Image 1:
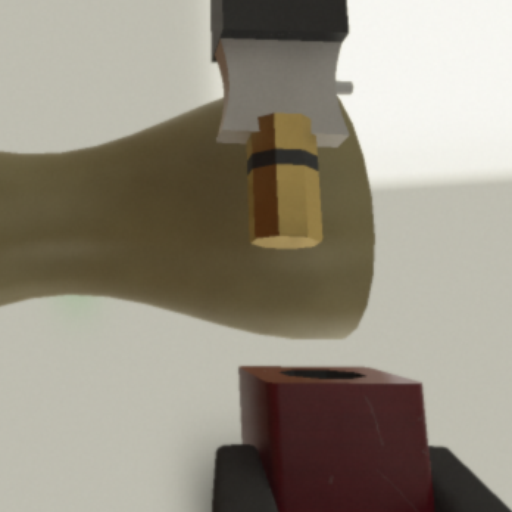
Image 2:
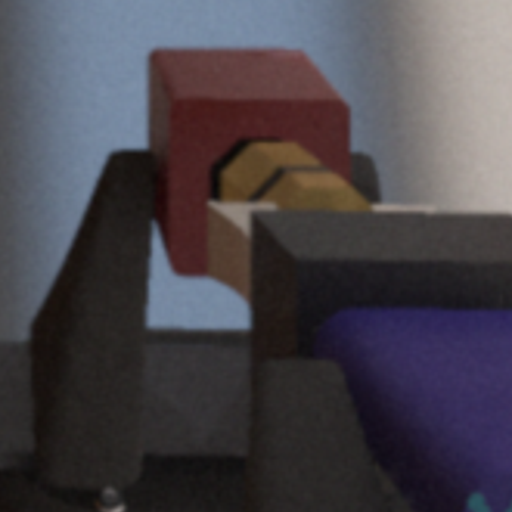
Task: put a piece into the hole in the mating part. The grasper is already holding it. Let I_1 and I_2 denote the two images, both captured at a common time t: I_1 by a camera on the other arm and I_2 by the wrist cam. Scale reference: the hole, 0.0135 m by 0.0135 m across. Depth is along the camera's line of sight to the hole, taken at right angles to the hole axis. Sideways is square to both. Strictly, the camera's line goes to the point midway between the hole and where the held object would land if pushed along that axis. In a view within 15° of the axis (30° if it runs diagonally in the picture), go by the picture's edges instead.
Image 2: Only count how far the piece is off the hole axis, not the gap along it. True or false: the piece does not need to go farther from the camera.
False
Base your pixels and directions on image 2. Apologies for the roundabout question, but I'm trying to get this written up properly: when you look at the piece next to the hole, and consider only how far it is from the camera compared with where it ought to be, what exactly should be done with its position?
Move it farther from the camera
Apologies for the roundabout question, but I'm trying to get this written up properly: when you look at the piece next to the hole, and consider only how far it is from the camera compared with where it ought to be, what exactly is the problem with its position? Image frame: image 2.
It's too close to the camera
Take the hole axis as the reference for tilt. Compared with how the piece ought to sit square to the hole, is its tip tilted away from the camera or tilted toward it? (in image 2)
Away from the camera
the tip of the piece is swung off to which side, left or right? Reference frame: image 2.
left
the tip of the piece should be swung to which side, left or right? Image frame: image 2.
right
